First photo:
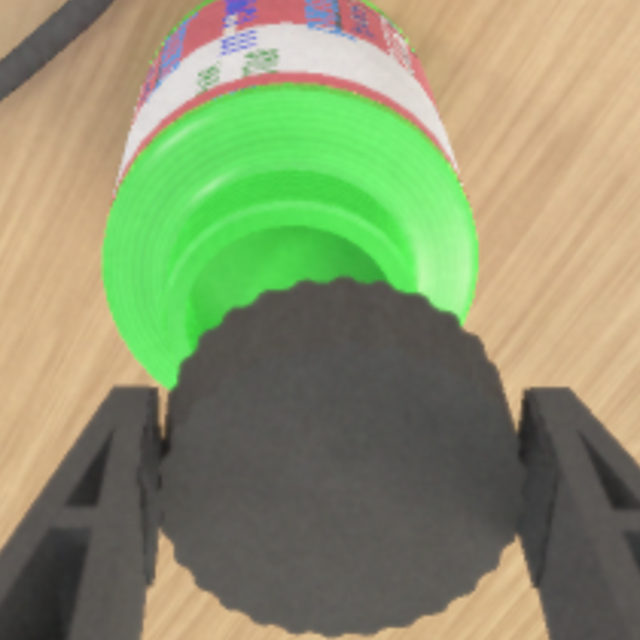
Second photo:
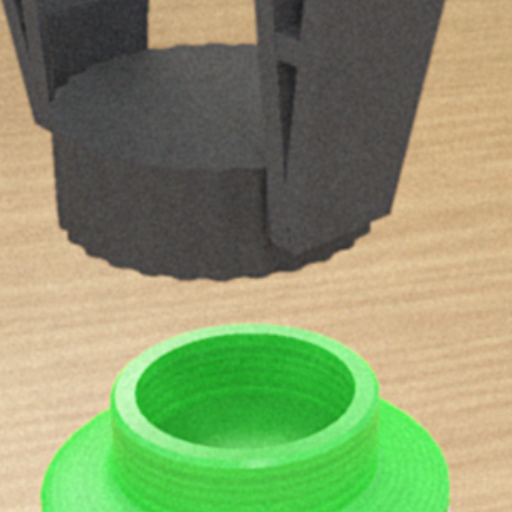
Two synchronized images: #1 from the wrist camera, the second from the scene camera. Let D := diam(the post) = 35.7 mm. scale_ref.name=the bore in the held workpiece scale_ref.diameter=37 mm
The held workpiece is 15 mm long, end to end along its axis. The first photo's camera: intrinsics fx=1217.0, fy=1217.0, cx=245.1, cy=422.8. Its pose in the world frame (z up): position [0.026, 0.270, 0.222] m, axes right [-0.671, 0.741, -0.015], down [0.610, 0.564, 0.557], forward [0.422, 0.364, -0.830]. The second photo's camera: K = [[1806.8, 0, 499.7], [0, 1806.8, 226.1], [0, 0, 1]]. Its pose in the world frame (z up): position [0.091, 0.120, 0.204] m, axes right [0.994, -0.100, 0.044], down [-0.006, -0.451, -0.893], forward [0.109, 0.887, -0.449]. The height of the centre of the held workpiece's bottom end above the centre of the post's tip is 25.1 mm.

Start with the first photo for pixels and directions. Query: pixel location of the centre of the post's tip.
[291, 323]
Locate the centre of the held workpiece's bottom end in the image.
[334, 428]
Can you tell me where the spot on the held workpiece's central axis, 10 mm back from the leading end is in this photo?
[338, 477]
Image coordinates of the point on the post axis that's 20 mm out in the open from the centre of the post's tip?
[293, 402]
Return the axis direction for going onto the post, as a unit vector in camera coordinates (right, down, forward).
[0.02, -0.56, 0.83]
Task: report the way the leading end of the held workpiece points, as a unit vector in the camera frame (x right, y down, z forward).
[0.02, -0.56, 0.83]
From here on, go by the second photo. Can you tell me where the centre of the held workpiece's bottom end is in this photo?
[220, 206]
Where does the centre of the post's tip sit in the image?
[246, 387]
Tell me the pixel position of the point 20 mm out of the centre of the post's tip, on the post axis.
[243, 255]
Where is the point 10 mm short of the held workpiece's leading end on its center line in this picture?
[218, 135]
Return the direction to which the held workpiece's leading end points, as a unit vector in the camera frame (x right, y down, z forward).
[-0.04, 0.89, 0.45]
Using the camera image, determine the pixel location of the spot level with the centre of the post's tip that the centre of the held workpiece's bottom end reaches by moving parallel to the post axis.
[224, 372]
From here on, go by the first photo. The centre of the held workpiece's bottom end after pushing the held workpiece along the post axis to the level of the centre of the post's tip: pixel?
[326, 326]
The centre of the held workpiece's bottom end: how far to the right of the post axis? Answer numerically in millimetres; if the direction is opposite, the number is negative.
5
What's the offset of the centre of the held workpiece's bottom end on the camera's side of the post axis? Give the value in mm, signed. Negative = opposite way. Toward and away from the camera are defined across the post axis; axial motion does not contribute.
-1
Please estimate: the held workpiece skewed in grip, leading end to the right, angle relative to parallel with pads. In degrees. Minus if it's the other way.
0
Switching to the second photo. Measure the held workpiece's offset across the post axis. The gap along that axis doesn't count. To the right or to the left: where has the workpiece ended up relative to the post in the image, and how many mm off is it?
To the left, 3 mm
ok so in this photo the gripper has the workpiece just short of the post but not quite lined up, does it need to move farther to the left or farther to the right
farther to the right
